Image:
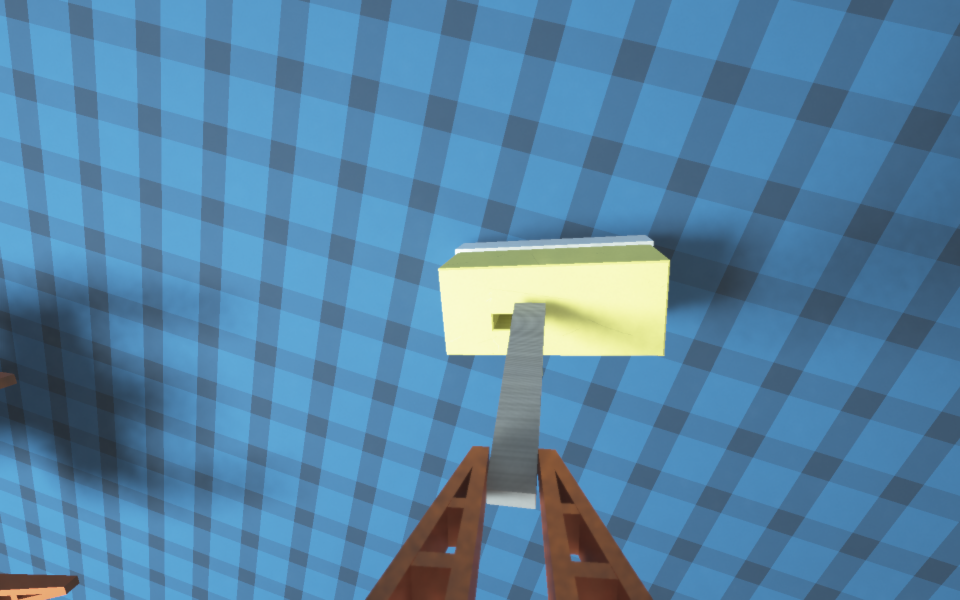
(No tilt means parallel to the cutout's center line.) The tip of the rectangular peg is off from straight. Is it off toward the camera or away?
toward
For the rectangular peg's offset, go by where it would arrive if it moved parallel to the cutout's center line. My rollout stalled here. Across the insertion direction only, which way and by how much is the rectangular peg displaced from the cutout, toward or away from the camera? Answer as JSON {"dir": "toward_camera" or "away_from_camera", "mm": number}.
{"dir": "toward_camera", "mm": 7.5}
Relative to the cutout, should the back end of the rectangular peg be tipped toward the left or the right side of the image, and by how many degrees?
Toward the left side, 4 degrees
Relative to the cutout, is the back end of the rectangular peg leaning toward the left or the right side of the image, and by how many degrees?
Toward the right side, 4 degrees
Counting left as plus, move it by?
6.0 mm
